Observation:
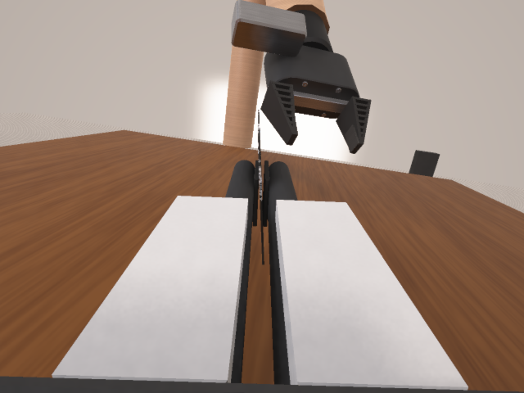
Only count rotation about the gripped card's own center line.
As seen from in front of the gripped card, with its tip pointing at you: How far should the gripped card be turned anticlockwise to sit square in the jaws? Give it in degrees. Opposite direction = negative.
4
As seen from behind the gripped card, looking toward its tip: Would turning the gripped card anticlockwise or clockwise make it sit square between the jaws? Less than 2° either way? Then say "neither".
clockwise
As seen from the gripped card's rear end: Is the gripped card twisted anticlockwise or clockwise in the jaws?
anticlockwise
